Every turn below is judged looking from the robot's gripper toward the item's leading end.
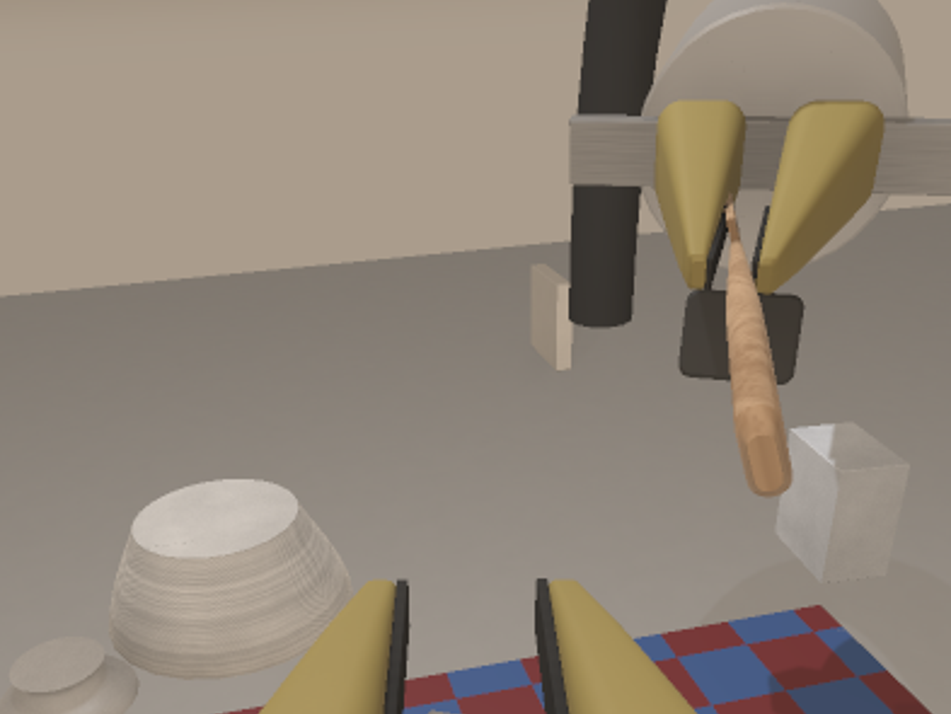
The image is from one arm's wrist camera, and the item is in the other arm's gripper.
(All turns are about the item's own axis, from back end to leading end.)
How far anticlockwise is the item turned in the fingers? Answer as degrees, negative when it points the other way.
-18

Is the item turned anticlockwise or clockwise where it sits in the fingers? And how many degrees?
Clockwise, 18°
